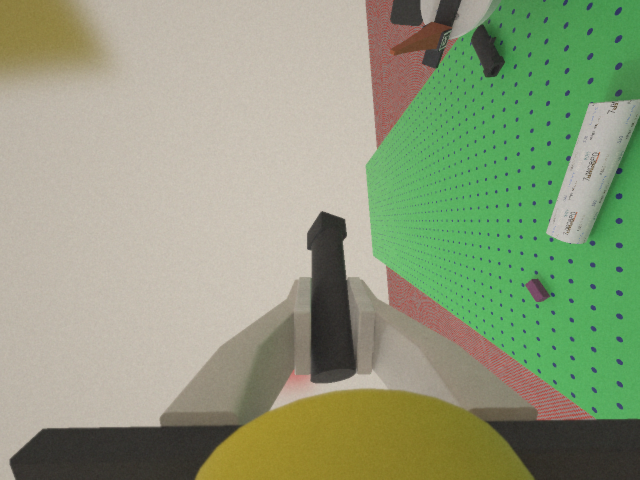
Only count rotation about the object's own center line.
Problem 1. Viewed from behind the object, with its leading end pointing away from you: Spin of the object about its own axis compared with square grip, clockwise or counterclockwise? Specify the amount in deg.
24° clockwise
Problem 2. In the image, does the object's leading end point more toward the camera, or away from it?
Away
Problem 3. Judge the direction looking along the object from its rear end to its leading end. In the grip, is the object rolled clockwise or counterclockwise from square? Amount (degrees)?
24° clockwise
